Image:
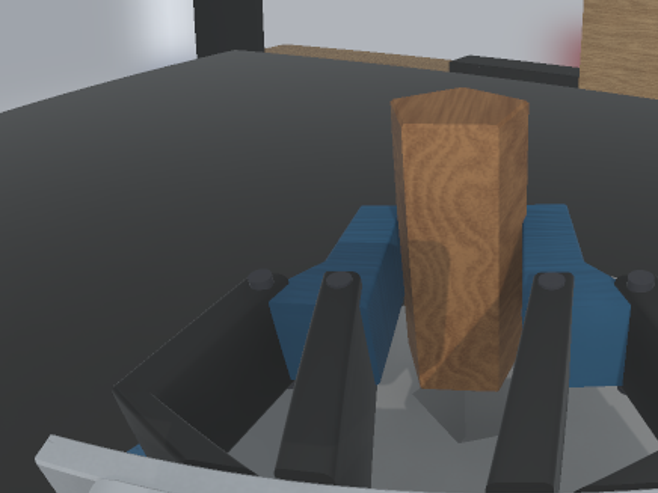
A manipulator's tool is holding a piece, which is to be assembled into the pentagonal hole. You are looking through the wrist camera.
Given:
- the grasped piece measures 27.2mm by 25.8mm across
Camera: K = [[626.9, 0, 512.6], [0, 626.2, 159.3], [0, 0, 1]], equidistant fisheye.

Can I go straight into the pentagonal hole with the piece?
Not yet. Twist the piece 20.2 degrees counterclockwise, as seen from its tail end. Shift the piece 4.6 mm right and 5.4 mm towards the camera. Then push it straight in.

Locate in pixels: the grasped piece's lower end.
(463, 358)

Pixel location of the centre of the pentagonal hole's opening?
(483, 396)

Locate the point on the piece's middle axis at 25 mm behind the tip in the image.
(460, 266)

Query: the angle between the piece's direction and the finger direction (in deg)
92.4

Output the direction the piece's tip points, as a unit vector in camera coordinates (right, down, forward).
[-0.01, 0.93, 0.37]

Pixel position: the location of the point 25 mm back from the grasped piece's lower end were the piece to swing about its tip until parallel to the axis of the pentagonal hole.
(463, 264)

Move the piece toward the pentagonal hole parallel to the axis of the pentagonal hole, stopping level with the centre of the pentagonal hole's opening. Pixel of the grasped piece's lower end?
(464, 381)
